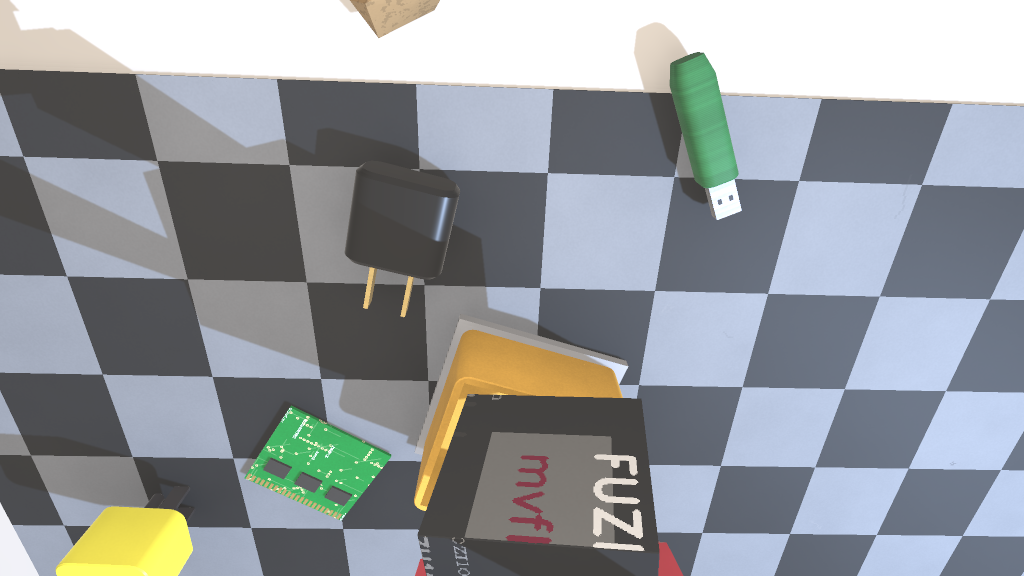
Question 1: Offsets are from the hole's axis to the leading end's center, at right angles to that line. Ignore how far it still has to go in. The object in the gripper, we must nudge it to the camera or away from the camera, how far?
Away from the camera, 12.9 mm.
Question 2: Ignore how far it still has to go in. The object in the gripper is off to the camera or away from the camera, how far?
To the camera, 12.9 mm.
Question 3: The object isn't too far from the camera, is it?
No, it isn't.
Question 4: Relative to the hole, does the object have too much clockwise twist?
No.
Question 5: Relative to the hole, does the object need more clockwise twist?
Yes.
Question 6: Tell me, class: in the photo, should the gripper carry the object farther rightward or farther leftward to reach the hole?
It should carry it farther leftward.
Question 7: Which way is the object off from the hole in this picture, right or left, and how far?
Right, 12.2 mm
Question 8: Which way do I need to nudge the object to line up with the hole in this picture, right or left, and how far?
Left, 12.2 mm
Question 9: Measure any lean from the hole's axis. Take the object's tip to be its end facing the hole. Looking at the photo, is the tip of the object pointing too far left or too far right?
It's pointing too far right.
